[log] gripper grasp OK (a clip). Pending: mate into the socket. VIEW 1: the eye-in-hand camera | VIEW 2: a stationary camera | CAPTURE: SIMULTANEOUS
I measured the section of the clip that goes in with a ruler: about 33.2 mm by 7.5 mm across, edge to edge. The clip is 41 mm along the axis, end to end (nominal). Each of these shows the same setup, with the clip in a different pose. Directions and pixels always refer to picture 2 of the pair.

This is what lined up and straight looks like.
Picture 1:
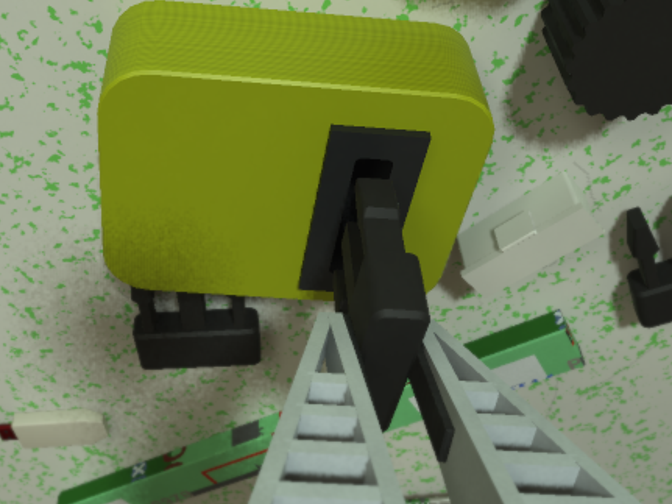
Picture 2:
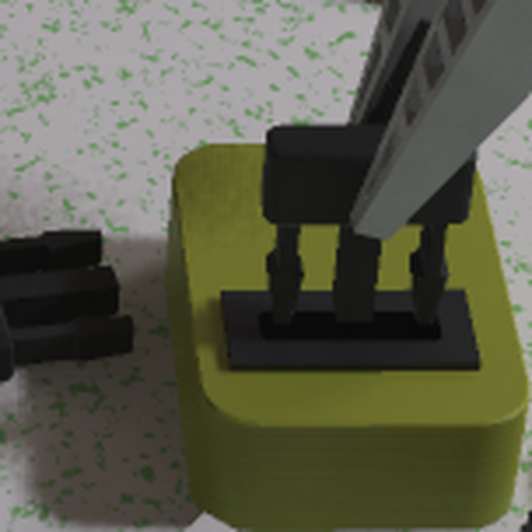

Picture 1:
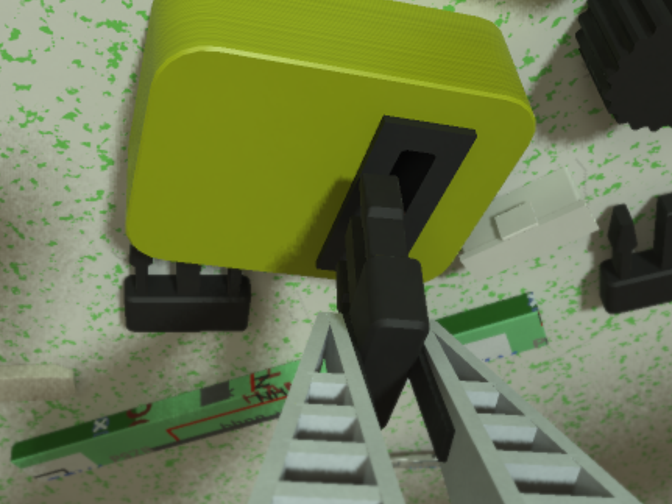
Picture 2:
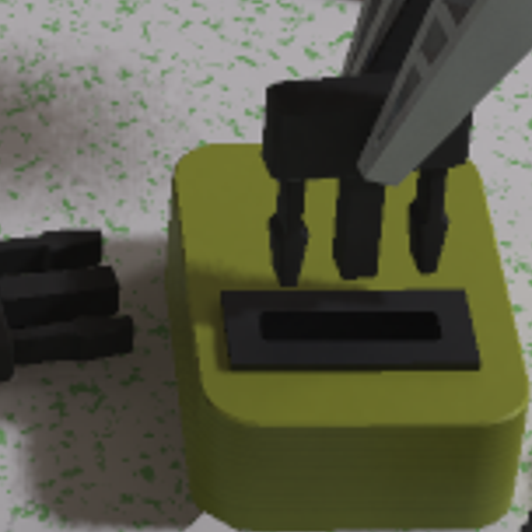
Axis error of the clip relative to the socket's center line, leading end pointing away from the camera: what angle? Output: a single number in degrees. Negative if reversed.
-4

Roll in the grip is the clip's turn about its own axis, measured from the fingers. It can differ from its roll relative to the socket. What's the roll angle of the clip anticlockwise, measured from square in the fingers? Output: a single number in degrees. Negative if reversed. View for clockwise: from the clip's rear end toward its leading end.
0

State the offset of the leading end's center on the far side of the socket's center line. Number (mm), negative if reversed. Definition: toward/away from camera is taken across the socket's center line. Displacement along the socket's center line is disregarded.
+7.6
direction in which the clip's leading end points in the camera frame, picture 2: [0.01, 0.83, 0.56]
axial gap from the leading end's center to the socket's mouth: 7.6 mm

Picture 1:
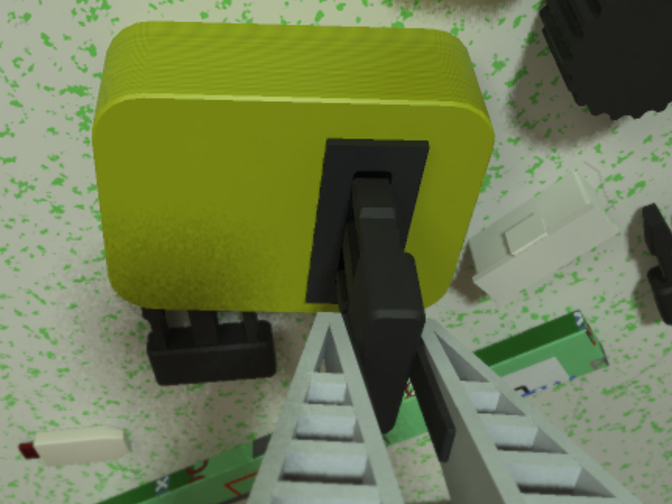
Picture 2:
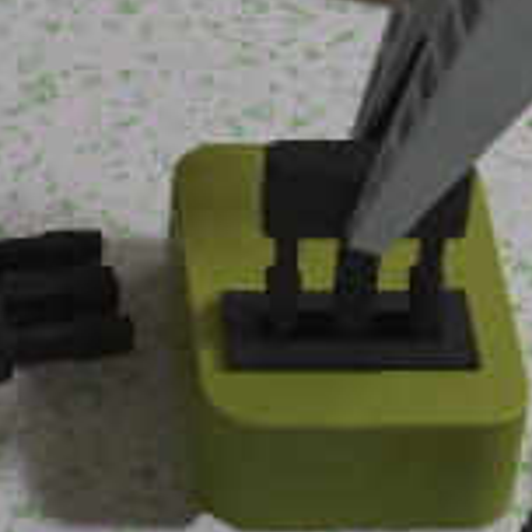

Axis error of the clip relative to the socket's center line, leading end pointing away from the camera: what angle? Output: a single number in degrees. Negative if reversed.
0

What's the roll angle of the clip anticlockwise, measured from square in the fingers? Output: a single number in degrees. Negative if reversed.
+3

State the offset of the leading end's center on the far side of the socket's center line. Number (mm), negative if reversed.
+0.2
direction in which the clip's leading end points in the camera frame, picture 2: [0.01, 0.79, 0.62]
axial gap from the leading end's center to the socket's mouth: 0.2 mm

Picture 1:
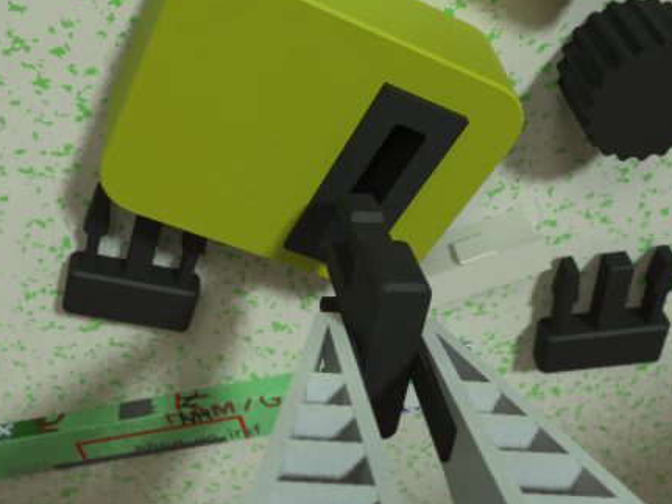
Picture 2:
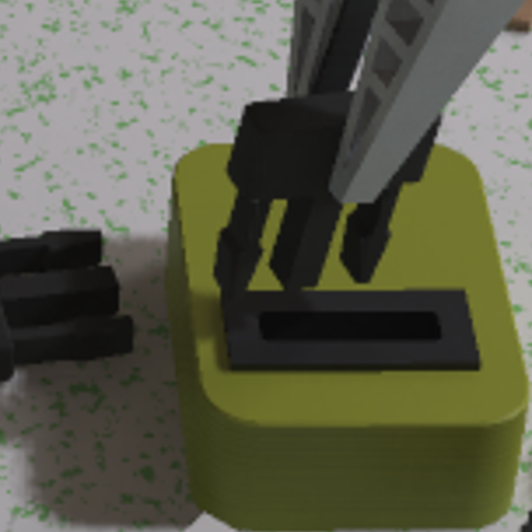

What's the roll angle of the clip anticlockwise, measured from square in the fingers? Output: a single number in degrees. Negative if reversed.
0
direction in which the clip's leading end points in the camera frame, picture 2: [-0.15, 0.78, 0.61]
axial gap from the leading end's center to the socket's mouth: 10.4 mm

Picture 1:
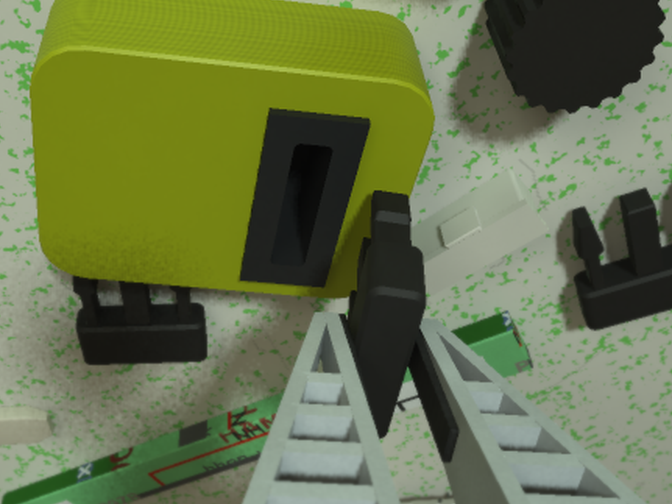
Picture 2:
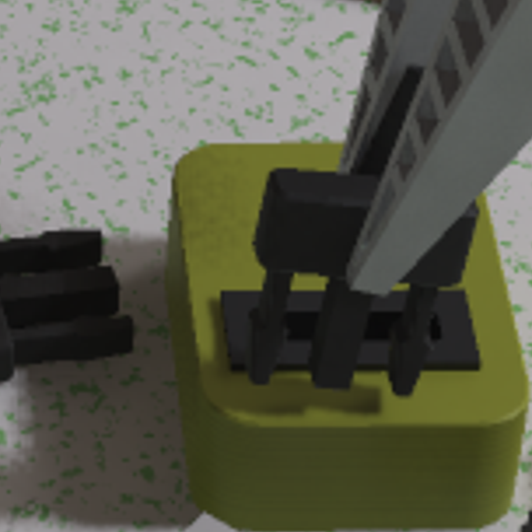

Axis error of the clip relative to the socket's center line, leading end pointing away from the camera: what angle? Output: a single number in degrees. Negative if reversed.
-10

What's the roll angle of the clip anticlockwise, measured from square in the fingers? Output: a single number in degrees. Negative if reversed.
-1

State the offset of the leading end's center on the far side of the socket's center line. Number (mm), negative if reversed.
-19.3
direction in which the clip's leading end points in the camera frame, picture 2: [-0.13, 0.86, 0.49]
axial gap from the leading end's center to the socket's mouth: 3.8 mm
